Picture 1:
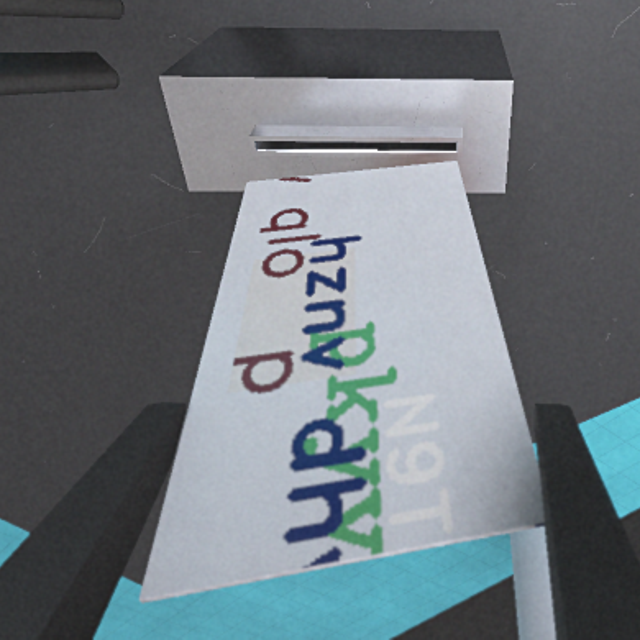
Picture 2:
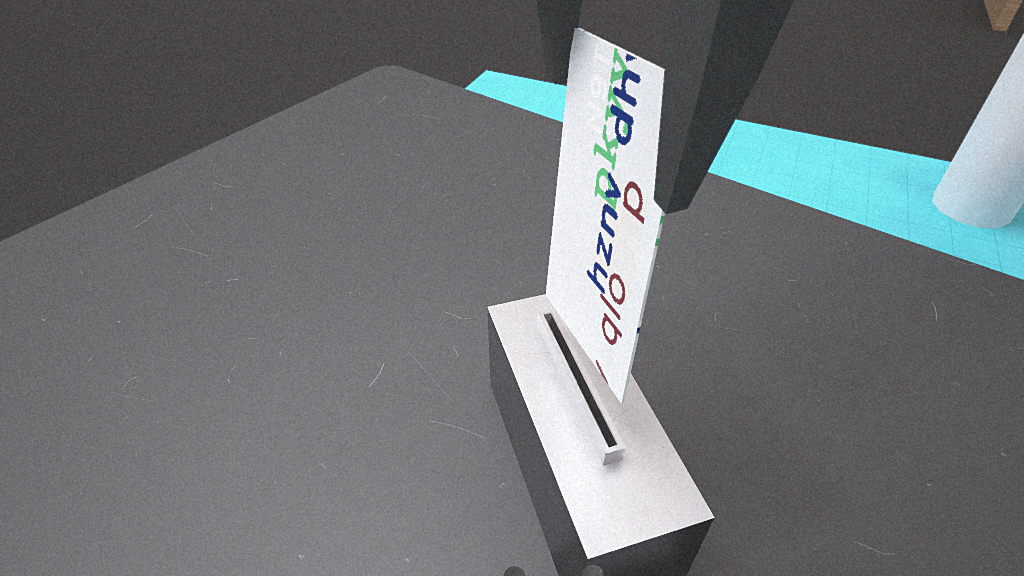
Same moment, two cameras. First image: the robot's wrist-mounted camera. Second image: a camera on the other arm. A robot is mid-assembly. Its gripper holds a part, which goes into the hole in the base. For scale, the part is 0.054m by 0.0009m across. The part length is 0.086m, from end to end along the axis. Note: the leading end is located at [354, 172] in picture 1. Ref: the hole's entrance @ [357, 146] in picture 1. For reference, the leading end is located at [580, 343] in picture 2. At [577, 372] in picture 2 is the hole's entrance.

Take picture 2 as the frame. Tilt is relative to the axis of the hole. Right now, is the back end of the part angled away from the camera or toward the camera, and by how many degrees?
Away from the camera, 10 degrees
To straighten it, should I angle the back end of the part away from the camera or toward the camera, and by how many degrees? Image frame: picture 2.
Toward the camera, 10 degrees
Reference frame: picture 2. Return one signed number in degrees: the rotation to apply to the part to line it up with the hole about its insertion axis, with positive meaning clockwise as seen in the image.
2
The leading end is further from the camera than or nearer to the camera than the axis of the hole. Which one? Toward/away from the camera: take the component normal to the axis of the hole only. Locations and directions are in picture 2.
further
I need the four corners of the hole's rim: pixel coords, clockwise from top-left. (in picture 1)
[255, 141], [456, 143], [456, 151], [257, 150]
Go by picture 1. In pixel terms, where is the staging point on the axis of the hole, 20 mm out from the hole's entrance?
[345, 185]
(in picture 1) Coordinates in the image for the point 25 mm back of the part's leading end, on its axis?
[354, 239]
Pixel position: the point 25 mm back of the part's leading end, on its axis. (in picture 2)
[590, 275]
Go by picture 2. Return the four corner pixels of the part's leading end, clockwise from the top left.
[547, 297], [549, 297], [621, 399], [618, 400]
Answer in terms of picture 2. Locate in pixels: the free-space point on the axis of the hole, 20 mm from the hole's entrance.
[581, 329]
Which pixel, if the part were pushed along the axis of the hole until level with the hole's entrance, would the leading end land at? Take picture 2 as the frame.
[577, 369]
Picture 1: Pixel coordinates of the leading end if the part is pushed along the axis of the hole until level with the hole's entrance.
[361, 148]
